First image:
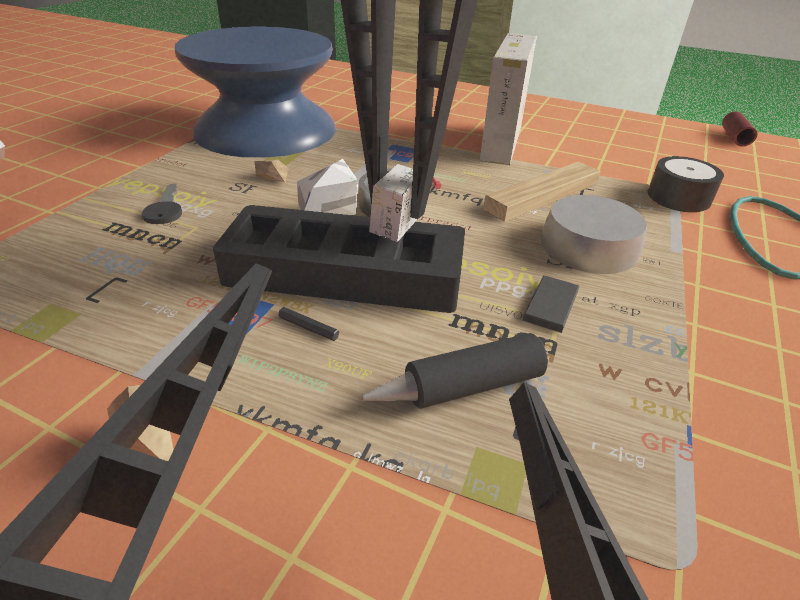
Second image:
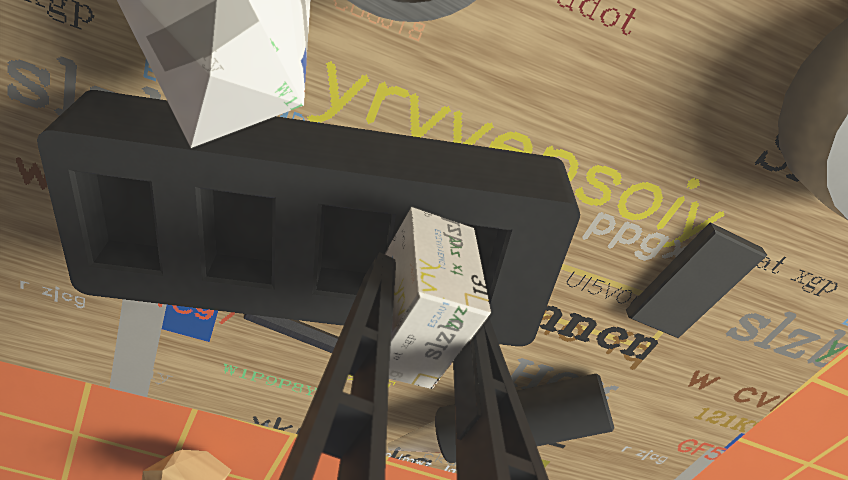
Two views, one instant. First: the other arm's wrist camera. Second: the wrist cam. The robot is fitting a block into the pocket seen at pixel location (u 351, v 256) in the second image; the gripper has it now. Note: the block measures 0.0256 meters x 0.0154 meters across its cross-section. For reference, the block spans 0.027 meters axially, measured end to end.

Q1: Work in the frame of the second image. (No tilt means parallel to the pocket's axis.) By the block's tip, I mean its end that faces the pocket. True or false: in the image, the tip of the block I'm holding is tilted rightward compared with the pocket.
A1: False
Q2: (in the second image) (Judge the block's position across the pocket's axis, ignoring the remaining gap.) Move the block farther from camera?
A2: Yes
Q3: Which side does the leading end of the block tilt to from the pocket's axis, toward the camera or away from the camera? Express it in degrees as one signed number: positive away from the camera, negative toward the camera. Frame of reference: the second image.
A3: -3
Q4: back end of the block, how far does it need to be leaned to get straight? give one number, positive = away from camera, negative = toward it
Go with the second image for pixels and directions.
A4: -3°
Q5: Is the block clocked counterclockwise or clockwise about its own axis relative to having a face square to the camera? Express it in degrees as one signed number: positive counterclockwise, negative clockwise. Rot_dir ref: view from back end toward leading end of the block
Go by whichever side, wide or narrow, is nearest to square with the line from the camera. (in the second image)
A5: -29
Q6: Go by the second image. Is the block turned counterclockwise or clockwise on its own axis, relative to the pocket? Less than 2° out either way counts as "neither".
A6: clockwise
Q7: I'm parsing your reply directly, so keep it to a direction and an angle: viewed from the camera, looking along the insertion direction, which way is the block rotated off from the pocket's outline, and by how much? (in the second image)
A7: clockwise 17°
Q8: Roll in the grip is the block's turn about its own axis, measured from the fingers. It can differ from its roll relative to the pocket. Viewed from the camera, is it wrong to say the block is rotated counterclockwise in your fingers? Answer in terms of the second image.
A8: No
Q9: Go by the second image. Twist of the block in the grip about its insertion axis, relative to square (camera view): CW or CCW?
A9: CCW
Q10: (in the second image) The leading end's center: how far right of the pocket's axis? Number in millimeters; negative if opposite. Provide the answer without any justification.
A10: 15.6
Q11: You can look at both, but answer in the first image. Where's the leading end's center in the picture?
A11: (394, 225)
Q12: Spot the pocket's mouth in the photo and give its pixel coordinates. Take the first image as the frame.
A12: (361, 239)
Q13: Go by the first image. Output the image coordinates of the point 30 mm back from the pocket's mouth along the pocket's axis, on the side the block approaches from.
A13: (361, 185)
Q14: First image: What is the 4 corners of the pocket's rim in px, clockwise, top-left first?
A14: (351, 225), (382, 228), (372, 255), (339, 252)
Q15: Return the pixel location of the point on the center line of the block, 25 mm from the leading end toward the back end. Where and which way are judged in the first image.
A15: (399, 181)
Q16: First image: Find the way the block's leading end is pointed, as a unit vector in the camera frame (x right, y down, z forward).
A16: [-0.11, 0.74, 0.66]
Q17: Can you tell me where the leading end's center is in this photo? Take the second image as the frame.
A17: (418, 256)
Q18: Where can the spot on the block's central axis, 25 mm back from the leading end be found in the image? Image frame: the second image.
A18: (425, 339)
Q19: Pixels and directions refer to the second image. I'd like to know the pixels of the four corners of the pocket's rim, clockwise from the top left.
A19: (321, 206), (391, 216), (379, 300), (315, 292)
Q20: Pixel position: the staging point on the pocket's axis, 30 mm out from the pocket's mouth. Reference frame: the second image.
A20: (336, 346)
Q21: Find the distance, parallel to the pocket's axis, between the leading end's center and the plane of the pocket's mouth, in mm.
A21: 5.9 mm
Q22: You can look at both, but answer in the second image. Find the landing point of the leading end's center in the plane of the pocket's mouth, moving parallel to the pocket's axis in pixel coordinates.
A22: (418, 240)
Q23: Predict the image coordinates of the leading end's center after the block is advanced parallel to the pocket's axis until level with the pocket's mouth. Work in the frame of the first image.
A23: (394, 235)
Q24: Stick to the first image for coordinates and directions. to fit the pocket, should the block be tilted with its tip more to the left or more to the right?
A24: right
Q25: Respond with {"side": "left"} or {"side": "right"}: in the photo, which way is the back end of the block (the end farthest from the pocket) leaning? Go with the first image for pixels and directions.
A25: {"side": "right"}
